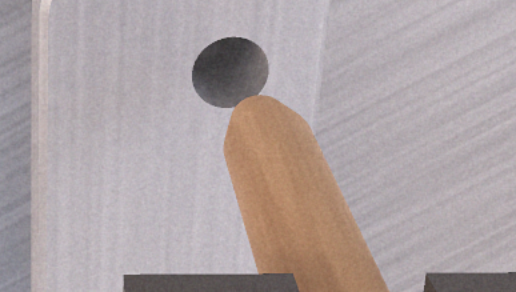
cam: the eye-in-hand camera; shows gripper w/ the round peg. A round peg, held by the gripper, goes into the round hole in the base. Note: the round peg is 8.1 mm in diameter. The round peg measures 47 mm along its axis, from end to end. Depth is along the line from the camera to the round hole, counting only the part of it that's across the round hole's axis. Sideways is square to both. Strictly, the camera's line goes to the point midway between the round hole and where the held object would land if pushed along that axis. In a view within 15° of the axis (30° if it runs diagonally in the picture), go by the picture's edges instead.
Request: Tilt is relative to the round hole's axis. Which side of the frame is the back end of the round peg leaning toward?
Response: Left
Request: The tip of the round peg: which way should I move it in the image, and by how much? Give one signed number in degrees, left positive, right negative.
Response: 4°
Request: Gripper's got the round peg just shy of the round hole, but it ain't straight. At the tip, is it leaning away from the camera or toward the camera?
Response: Away
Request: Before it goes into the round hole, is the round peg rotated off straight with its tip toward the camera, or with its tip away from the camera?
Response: It's rotated with its tip away from the camera.
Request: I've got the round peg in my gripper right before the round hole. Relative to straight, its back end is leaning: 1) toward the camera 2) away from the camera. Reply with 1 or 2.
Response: 1
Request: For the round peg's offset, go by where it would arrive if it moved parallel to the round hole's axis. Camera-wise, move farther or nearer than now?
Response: Farther
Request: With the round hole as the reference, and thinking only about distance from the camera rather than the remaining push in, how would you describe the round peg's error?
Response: Closer to the camera than the target
